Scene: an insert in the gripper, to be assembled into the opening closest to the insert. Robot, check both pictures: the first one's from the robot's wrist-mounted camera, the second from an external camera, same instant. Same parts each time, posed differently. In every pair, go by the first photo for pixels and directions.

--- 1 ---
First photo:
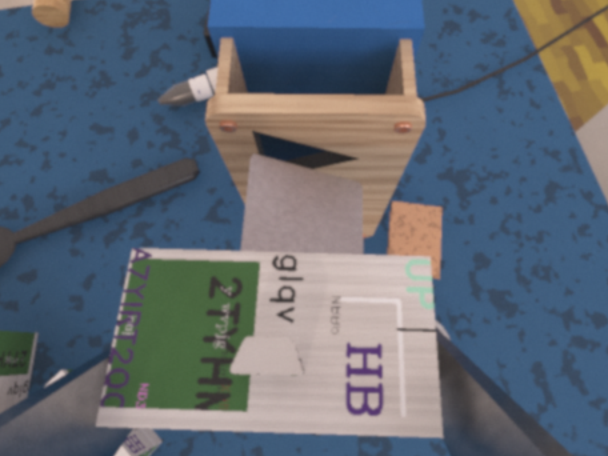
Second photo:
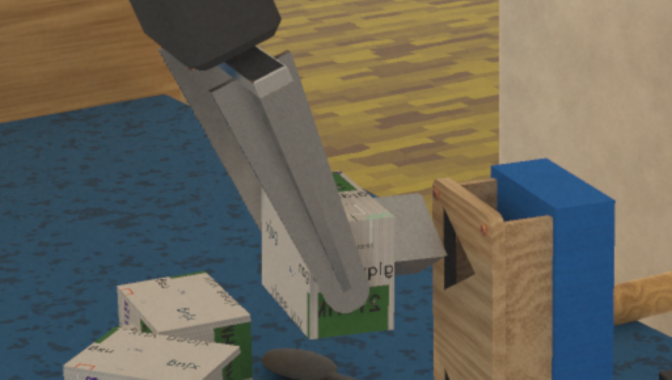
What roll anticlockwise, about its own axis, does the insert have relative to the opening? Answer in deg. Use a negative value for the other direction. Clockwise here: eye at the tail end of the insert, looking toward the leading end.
1

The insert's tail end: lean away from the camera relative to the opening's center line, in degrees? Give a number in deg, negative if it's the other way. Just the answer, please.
-2

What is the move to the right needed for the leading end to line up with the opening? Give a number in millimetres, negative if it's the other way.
-0.4

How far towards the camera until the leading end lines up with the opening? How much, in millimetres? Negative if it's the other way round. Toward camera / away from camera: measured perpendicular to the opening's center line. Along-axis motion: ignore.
-8.0

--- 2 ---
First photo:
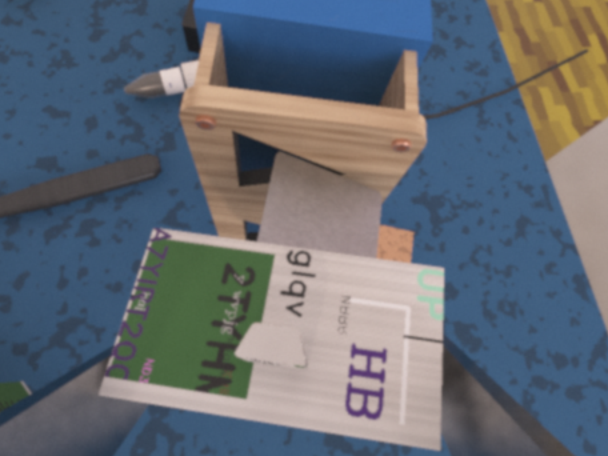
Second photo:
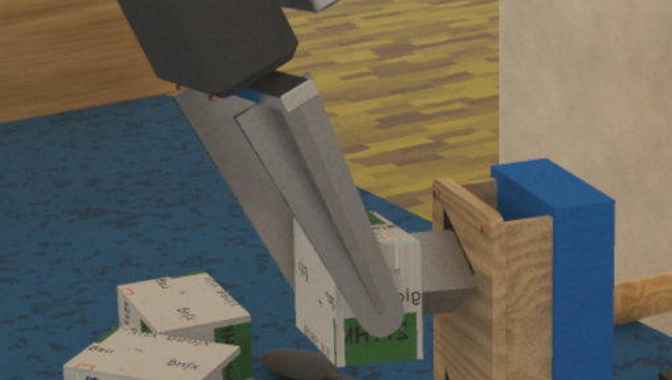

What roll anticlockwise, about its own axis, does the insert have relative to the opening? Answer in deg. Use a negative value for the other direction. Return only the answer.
8

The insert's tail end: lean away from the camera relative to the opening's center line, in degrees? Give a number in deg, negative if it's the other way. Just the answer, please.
-2

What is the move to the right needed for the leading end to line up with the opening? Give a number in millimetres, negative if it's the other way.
-11.3

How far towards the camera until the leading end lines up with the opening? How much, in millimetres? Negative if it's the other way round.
3.6

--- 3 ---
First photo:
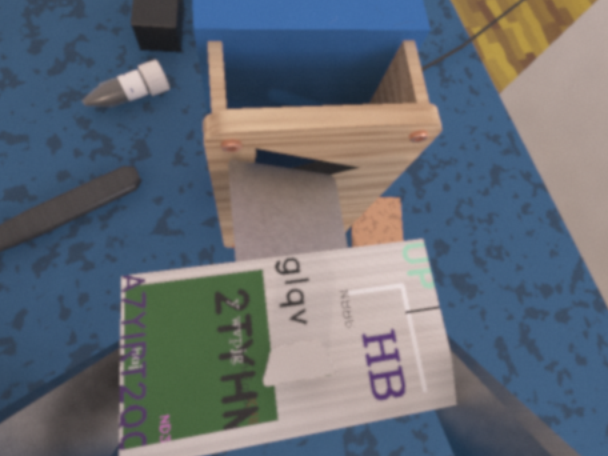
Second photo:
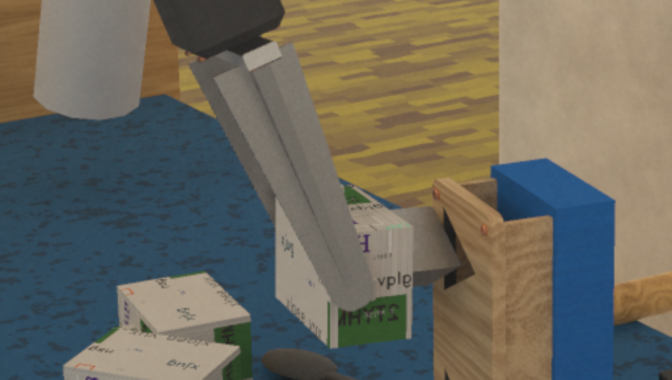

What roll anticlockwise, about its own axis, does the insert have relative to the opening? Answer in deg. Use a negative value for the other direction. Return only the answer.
2

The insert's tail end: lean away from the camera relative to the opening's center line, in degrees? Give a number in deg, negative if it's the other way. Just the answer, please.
-3

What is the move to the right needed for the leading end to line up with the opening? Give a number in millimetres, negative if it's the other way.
6.3

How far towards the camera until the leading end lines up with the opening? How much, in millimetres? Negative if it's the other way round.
-0.7
